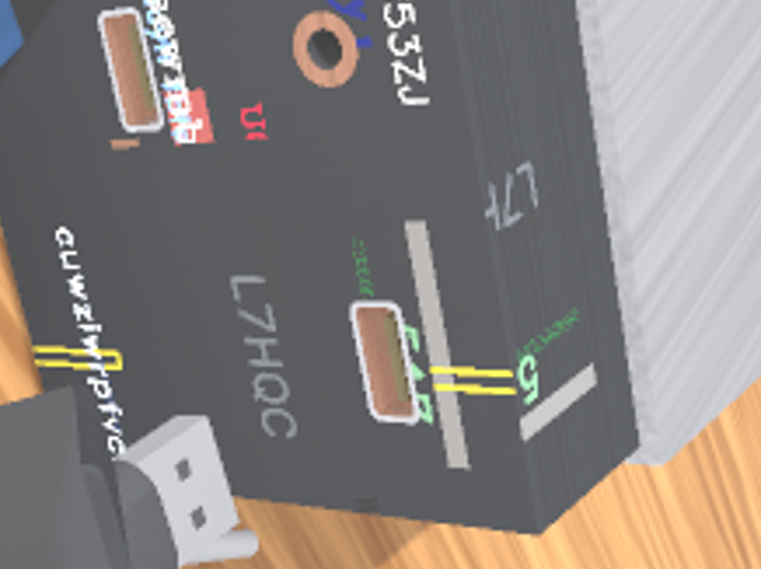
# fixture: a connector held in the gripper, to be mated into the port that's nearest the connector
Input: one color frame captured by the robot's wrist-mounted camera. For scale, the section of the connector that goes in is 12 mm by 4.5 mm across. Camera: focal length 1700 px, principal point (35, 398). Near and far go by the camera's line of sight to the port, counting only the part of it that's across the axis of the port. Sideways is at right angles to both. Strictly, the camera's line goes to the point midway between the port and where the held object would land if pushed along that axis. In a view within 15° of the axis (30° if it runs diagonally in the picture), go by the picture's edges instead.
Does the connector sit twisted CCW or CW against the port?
It sits twisted 4° CCW.
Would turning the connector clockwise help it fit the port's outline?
Yes.
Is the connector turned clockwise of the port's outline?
No.
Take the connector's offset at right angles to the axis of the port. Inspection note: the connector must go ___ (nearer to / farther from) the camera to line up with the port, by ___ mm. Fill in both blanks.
Nearer to, 6.1 mm
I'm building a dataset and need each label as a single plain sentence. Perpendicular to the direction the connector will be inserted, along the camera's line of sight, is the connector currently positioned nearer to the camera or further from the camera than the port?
It is positioned further from the camera.
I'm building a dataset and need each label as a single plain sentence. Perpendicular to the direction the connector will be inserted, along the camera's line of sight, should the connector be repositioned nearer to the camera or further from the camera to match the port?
It should be repositioned nearer to the camera.
